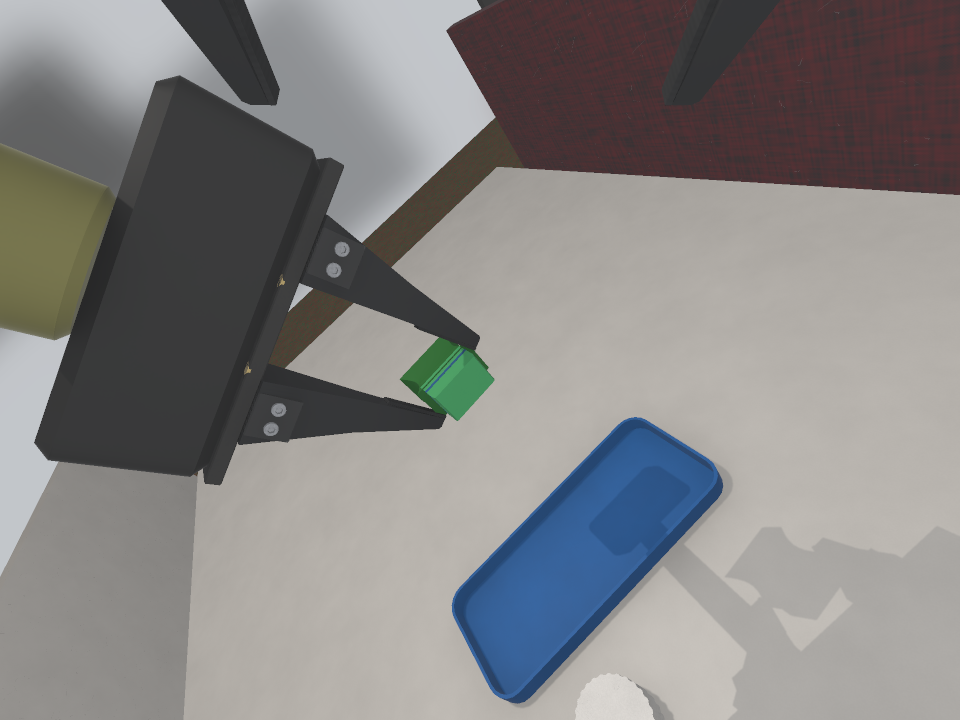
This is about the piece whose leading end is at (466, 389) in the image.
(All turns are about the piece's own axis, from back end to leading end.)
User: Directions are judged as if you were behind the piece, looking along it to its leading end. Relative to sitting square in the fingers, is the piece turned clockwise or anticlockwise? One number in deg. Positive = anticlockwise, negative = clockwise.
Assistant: +23

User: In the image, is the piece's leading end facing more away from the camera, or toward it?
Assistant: Toward
